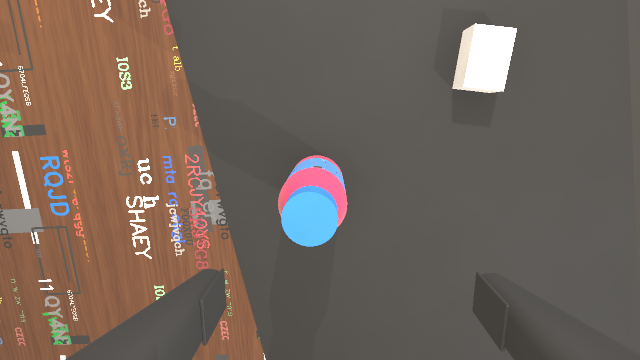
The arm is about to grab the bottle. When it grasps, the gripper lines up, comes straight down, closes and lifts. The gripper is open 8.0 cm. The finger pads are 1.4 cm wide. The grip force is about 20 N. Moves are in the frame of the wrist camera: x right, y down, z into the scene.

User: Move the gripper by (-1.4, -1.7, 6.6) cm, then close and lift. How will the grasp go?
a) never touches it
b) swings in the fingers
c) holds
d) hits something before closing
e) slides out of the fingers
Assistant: c

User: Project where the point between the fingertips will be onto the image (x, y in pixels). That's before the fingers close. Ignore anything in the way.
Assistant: (311, 214)

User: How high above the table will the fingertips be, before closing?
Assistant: 8.3 cm

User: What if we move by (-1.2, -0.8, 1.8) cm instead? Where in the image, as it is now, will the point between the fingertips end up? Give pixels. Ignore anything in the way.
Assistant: (312, 252)

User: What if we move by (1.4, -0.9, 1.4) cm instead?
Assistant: (384, 251)

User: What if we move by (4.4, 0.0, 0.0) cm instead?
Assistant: (483, 289)

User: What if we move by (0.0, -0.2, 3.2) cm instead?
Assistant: (342, 261)

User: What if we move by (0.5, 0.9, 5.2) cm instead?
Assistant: (350, 273)

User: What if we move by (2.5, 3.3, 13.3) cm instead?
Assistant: (367, 276)

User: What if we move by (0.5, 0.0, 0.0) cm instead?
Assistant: (363, 289)

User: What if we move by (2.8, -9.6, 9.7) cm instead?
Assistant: (381, 80)
